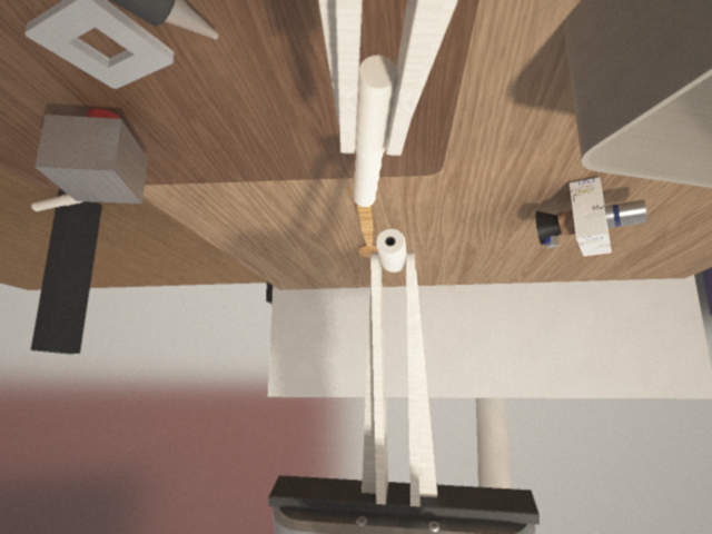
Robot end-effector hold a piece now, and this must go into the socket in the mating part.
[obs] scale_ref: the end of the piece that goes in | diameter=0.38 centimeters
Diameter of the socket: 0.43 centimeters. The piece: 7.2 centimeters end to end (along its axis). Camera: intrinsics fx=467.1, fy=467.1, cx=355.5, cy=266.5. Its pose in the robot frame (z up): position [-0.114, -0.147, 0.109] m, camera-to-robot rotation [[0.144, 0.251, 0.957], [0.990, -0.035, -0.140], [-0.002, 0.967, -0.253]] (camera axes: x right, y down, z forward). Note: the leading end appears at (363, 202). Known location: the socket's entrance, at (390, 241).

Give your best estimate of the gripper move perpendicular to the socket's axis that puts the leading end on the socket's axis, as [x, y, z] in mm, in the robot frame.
[-0.3, 7.3, 3.5]
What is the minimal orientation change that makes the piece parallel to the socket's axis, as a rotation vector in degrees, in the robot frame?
[-1, -4, 10]
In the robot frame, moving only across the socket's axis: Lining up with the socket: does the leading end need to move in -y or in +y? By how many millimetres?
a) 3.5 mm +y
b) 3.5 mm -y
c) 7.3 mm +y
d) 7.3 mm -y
c
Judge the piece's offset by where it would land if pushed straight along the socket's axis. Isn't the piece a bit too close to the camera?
No
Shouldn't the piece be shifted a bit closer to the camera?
Yes
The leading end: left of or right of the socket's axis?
Left
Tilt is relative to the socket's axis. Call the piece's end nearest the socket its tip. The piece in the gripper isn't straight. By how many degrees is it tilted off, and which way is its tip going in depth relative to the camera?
6.4°, tip away from the camera
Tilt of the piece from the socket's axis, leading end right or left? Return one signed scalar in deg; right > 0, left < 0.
-8.7
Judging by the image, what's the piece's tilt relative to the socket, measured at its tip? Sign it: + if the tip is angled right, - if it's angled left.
-8.7°
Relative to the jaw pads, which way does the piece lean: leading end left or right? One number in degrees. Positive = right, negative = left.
0.0
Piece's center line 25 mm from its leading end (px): (367, 171)
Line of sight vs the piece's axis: 22.4°
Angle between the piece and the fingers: 0.0°
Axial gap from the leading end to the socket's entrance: 29.7 mm
